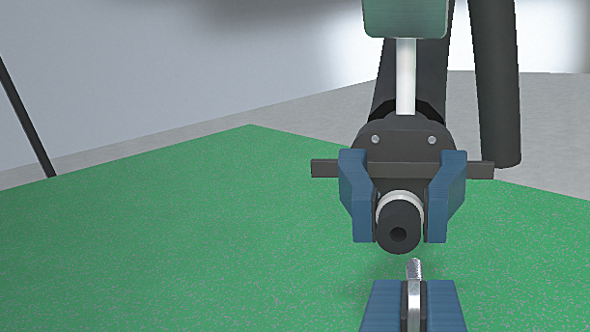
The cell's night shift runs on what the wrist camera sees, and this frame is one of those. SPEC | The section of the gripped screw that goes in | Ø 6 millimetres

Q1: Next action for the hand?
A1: Shift the gripped screw 6.7 mm to the left and 0.5 mm away from the viewer. Then push it straight in.

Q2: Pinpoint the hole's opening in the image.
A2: (398, 234)

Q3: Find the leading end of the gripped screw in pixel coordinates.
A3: (414, 264)

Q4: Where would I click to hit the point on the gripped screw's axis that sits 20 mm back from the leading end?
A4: (413, 297)

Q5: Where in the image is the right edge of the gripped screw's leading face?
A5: (422, 265)

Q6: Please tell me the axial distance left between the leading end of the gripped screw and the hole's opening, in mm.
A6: 23.9 mm

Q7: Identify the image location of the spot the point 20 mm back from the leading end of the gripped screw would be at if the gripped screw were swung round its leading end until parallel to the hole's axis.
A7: (413, 297)

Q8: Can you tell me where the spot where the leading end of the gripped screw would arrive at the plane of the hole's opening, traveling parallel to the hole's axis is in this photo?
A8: (414, 234)
